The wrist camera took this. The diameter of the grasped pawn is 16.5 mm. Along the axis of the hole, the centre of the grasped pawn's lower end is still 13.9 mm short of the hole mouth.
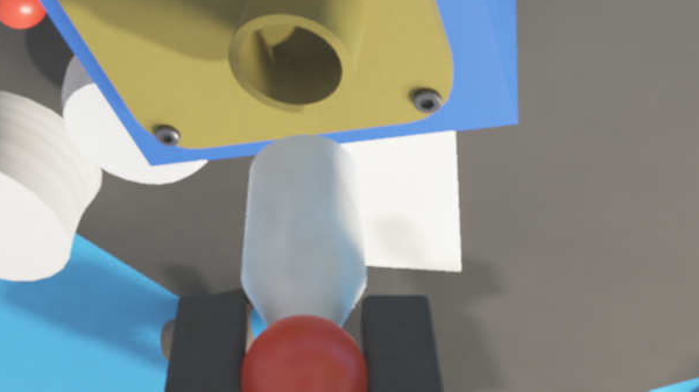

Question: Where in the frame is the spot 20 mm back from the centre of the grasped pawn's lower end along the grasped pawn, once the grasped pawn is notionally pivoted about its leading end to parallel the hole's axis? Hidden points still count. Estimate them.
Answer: [276, 285]
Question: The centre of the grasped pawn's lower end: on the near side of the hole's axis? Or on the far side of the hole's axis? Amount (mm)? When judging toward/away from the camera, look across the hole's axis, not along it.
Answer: 8 mm to the far side
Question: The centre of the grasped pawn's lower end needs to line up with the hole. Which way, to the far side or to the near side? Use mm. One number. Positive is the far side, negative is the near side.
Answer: -8
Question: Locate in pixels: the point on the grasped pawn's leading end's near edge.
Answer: [314, 135]
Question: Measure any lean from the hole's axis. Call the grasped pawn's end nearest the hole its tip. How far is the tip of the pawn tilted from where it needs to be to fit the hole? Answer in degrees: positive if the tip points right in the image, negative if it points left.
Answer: -9°
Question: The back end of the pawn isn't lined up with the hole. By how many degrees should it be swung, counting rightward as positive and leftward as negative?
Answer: -9°
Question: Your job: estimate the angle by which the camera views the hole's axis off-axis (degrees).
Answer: 42
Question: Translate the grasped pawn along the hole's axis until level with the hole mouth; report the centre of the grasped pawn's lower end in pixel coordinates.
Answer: [319, 111]
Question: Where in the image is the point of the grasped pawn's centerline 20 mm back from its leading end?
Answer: [304, 277]
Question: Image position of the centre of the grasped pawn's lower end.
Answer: [304, 174]
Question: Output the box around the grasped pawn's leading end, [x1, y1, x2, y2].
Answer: [253, 135, 354, 210]
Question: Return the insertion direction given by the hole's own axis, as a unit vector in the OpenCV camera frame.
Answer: [0.19, -0.65, 0.73]
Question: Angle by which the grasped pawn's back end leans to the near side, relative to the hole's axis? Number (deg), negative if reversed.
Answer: 8
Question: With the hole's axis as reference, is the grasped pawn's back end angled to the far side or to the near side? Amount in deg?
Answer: 8° to the near side
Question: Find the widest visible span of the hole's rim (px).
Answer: 105
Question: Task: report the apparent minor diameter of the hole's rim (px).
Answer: 78
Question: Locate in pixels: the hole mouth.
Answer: [290, 66]
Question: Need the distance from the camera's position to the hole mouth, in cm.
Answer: 12.4 cm
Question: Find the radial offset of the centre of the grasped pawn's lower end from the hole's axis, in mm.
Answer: 10
